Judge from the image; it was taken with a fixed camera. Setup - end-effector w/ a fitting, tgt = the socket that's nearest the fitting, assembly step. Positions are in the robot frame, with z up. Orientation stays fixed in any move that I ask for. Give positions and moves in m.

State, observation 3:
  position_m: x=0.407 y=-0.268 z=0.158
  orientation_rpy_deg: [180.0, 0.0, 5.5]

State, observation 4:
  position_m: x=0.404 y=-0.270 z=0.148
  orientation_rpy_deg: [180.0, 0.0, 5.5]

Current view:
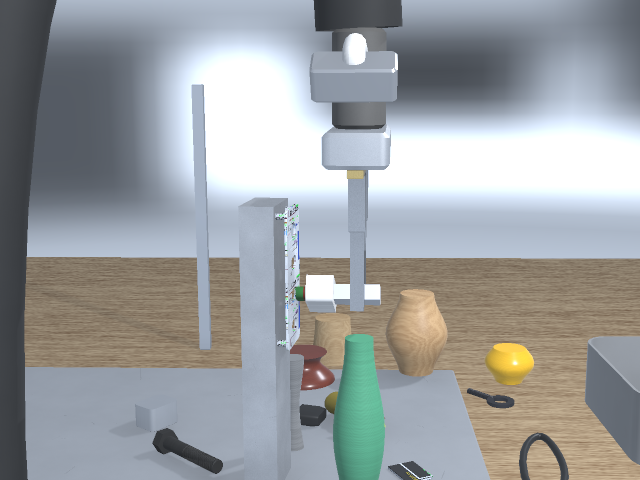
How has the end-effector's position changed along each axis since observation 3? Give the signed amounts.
x=-0.003 y=-0.002 z=-0.010
